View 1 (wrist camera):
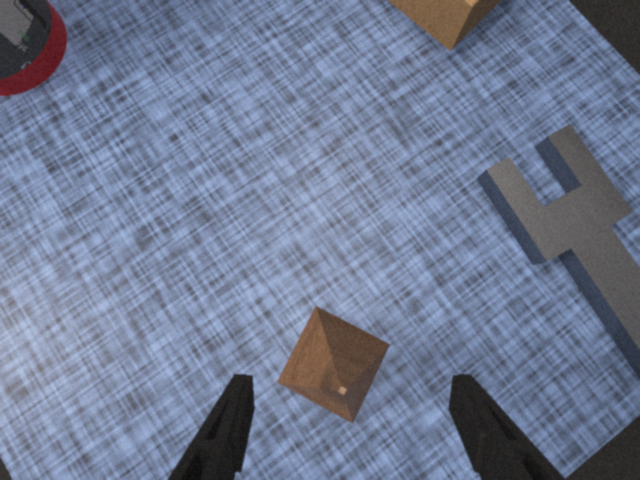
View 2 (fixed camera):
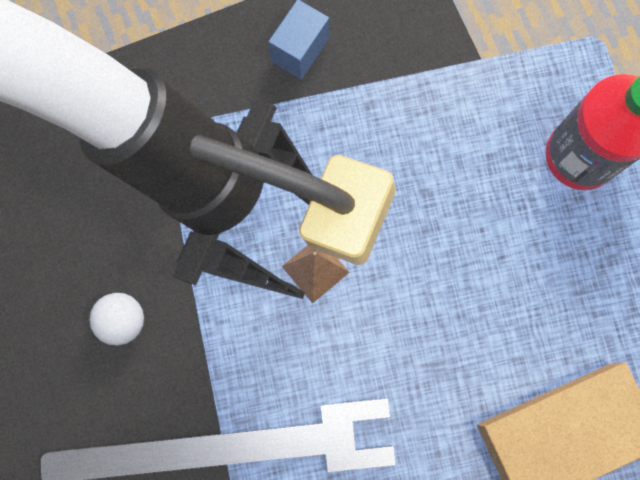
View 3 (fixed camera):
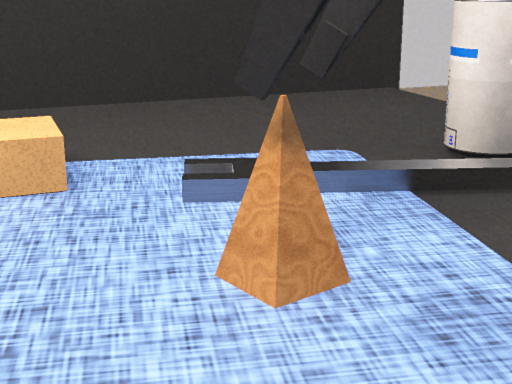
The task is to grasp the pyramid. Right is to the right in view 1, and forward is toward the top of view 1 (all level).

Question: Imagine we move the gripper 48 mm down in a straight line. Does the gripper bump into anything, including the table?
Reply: No.
